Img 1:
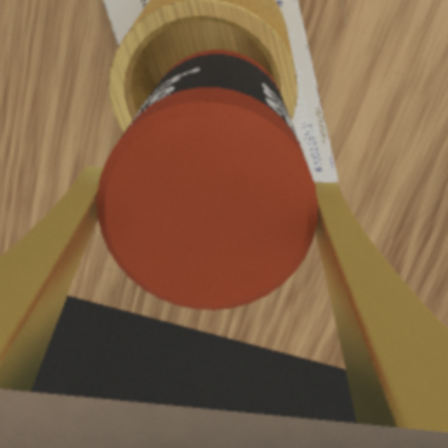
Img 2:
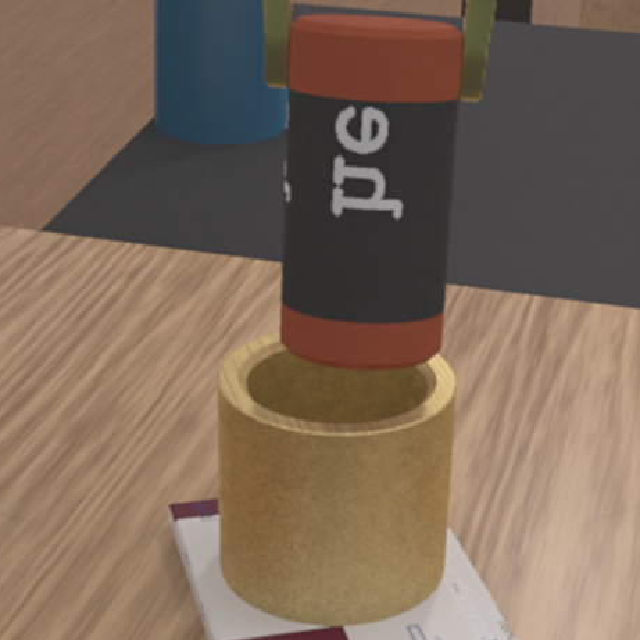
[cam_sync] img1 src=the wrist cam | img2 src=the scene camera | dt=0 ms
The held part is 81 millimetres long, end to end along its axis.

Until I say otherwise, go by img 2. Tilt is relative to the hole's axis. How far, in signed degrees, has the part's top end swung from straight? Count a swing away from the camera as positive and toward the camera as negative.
+10°

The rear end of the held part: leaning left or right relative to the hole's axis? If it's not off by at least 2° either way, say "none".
none

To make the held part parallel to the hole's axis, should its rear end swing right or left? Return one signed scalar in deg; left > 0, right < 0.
1

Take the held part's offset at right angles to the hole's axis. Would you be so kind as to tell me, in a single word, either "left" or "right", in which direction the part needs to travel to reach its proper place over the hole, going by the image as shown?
left

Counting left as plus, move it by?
6 mm

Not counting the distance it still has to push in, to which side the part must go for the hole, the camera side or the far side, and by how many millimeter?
To the far side, 3 mm.

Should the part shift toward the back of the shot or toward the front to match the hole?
Toward the back

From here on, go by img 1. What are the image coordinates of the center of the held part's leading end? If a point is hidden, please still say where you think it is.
[217, 114]

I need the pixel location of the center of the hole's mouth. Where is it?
[201, 93]

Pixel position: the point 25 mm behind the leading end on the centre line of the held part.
[214, 135]

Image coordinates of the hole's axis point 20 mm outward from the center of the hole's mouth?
[196, 117]

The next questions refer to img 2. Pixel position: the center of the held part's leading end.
[360, 349]

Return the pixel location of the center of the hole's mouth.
[337, 376]

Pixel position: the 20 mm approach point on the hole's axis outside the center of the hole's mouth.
[339, 305]

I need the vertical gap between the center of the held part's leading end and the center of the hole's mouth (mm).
9

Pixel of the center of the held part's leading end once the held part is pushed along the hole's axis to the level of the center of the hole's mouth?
[359, 382]

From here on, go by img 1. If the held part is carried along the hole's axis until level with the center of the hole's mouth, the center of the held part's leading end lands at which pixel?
[218, 102]

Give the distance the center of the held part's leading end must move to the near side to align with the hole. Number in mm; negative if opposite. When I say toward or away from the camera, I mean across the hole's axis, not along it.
2

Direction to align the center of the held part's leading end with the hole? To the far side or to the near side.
near side
